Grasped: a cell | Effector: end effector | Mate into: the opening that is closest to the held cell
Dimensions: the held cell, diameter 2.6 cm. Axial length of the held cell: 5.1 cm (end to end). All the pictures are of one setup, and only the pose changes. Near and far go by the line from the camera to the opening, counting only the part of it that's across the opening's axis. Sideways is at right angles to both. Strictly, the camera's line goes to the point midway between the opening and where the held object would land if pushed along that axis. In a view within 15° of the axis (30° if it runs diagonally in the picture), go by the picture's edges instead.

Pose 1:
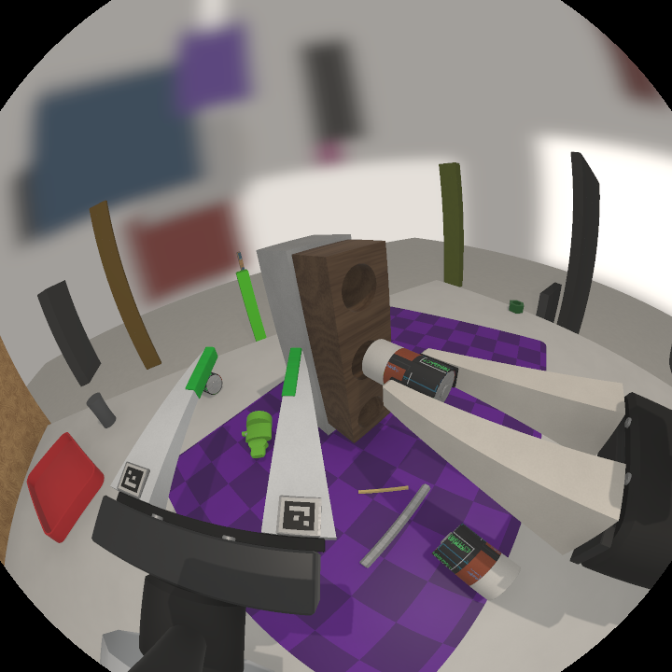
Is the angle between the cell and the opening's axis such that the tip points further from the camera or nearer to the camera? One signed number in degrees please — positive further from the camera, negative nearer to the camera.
-1
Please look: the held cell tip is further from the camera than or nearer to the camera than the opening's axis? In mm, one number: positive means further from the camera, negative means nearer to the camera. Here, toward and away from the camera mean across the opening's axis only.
4.2
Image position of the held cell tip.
(375, 358)
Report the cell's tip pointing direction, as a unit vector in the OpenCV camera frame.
[-0.65, -0.31, 0.69]

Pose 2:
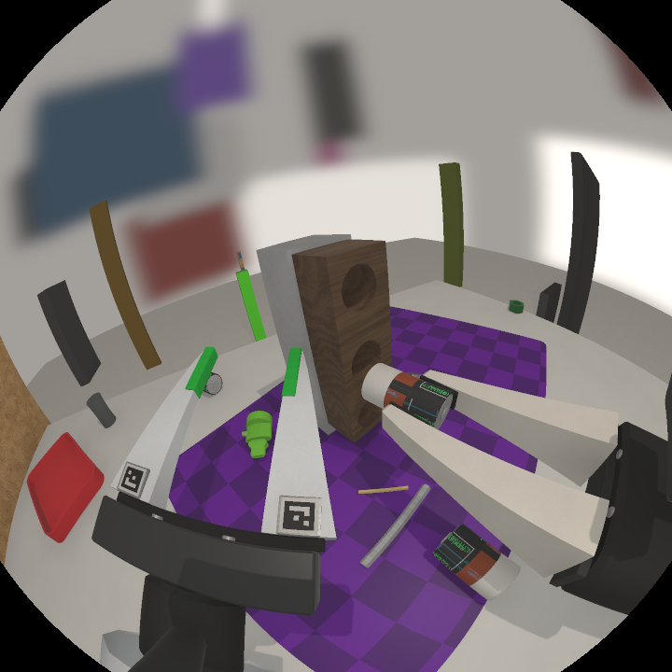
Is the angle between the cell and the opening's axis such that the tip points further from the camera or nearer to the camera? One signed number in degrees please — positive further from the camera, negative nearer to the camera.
-4
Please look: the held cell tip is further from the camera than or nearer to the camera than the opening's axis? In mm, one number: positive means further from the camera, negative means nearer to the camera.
9.6
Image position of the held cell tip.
(374, 381)
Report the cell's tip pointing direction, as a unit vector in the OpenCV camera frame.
[-0.71, -0.27, 0.65]
